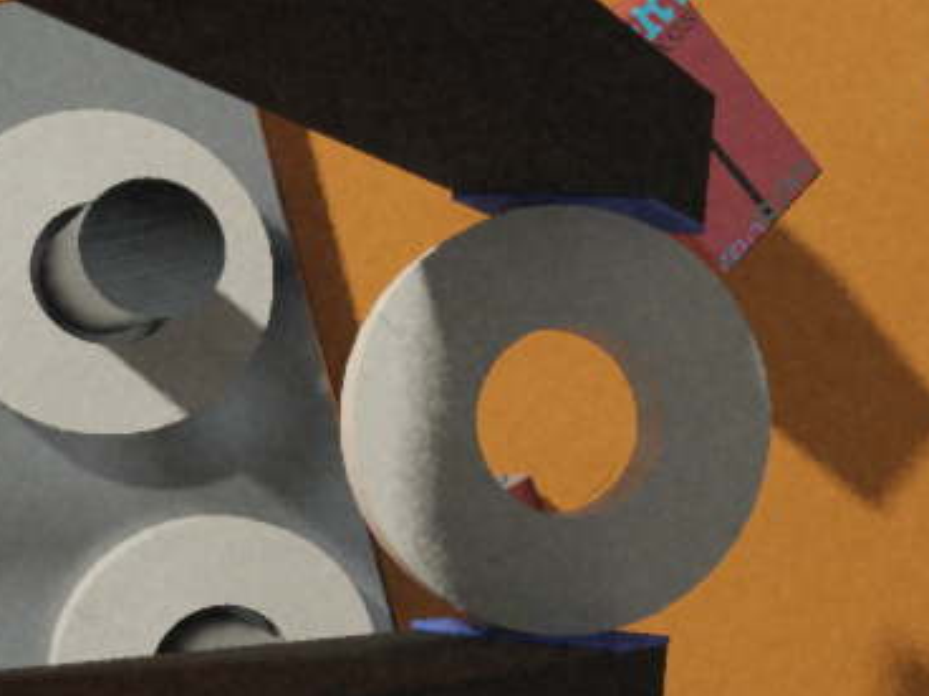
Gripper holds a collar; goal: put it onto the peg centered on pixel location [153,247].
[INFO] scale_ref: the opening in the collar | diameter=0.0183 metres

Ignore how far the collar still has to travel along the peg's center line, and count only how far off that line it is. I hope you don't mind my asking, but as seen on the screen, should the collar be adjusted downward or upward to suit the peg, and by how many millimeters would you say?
Upward, 18.4 mm
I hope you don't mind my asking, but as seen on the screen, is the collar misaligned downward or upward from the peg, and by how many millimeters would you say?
Downward, 18.4 mm
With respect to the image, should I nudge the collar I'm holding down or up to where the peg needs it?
up
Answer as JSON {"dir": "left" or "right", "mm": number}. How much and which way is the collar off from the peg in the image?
{"dir": "right", "mm": 32.7}
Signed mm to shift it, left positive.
32.7 mm
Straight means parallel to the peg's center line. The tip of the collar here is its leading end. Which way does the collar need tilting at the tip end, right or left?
Left
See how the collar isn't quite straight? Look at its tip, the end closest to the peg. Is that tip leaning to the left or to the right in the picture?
Right
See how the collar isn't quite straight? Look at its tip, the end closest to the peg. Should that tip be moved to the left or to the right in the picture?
Left
